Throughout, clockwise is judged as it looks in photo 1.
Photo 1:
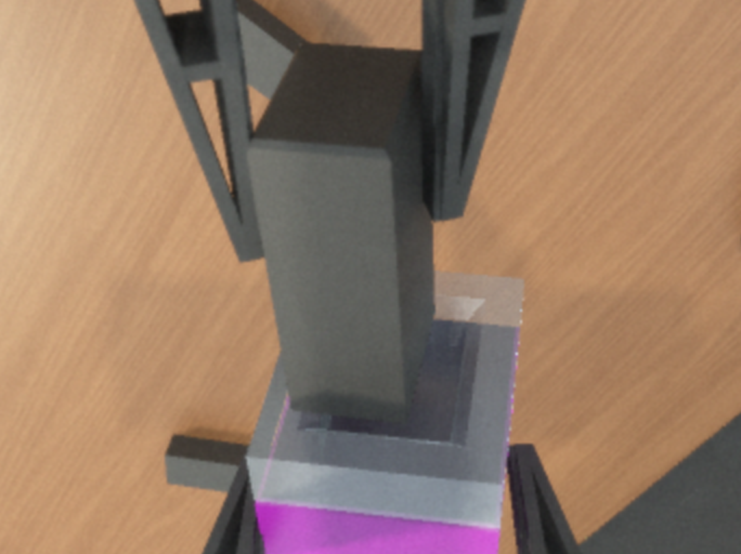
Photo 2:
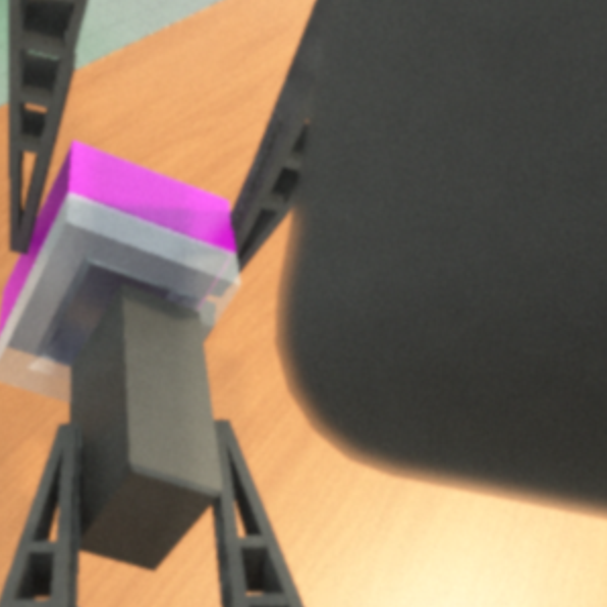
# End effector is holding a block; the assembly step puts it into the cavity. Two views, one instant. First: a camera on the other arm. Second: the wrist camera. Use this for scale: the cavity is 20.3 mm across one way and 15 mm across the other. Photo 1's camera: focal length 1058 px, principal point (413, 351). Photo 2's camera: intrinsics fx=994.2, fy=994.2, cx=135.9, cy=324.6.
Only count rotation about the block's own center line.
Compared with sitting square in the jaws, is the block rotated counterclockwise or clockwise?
clockwise
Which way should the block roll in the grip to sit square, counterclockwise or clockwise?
counterclockwise
